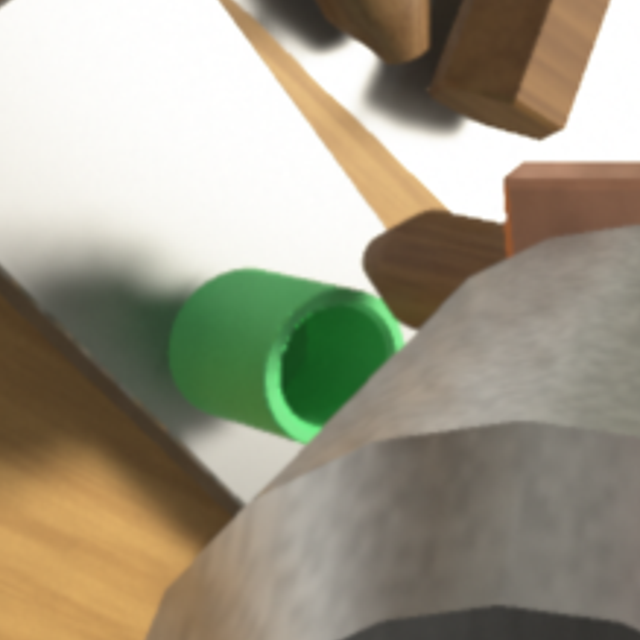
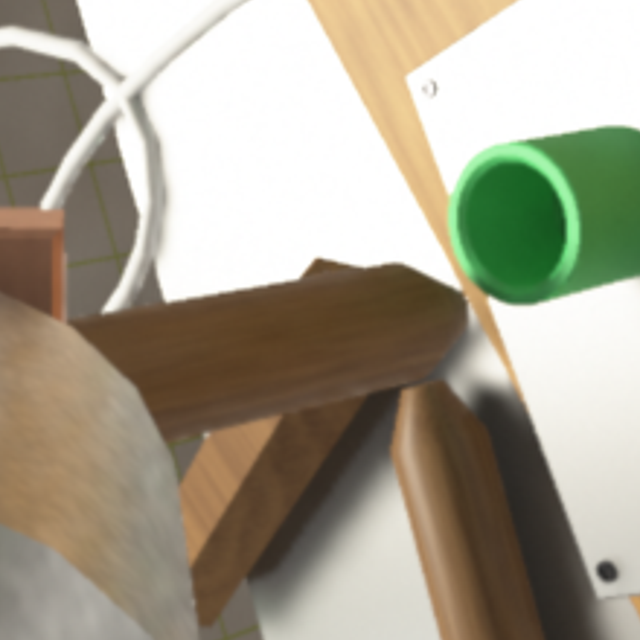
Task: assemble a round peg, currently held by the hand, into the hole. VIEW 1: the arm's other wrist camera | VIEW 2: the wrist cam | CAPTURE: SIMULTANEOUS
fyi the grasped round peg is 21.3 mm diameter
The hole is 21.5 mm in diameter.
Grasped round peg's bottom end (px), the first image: [383, 258]
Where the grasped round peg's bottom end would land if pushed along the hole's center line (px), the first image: [377, 257]
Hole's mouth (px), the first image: [339, 367]
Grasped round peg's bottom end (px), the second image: [450, 310]
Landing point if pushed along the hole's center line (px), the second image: [456, 309]
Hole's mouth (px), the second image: [510, 225]
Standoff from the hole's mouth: 1.7 mm

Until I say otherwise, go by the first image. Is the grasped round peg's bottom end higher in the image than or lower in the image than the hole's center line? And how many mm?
20.2 mm higher

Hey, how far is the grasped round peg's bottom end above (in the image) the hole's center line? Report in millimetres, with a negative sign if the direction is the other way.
20.2

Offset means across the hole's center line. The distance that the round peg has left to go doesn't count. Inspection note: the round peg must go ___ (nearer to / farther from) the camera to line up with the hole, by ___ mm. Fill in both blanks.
Nearer to, 1.8 mm

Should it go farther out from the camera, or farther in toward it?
Farther in toward the camera, 1.8 mm.
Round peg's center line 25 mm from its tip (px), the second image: [346, 333]

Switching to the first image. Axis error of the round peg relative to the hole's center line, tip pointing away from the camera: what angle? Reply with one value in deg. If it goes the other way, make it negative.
-1
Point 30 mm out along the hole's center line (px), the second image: [380, 254]
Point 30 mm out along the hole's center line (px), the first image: [455, 398]

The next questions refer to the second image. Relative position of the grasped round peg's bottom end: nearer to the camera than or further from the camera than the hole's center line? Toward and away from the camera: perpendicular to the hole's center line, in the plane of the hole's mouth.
Further

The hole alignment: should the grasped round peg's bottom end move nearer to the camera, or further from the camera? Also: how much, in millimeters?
16.4 mm nearer

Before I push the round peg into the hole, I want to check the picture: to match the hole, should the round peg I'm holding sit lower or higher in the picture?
higher
